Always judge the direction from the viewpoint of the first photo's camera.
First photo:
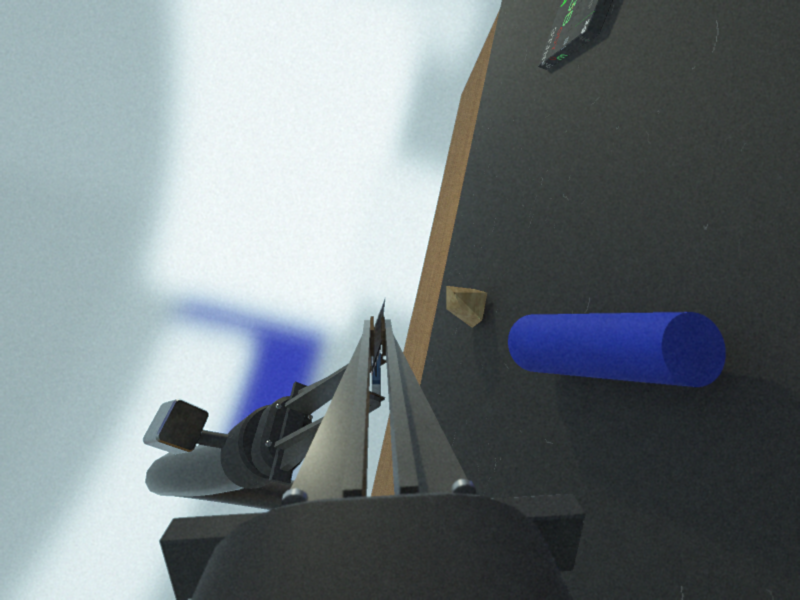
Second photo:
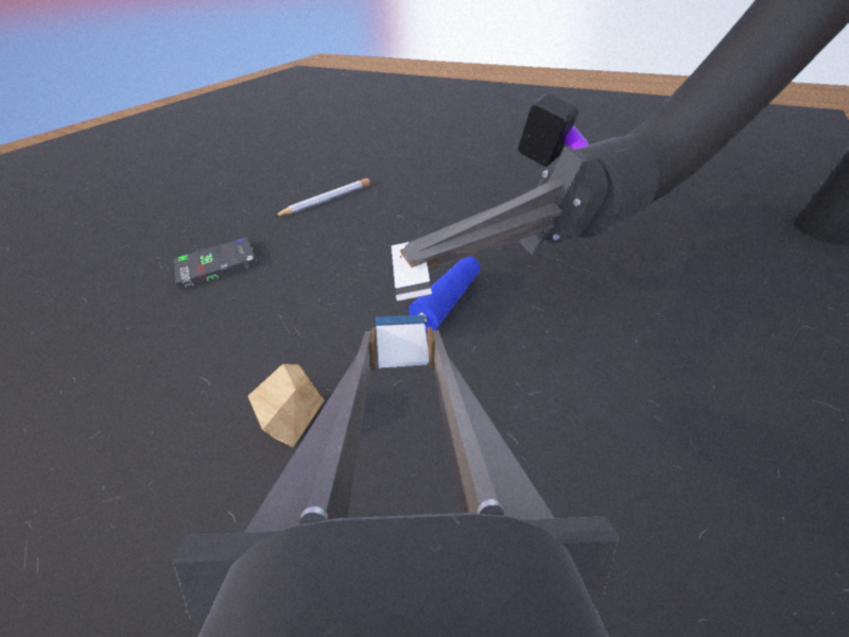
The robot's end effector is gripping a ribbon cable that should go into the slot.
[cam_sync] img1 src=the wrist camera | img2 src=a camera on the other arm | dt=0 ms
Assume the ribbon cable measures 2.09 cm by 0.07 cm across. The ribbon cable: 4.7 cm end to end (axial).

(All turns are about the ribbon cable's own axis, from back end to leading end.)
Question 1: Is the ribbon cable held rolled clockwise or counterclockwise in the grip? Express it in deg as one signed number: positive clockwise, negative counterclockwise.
16
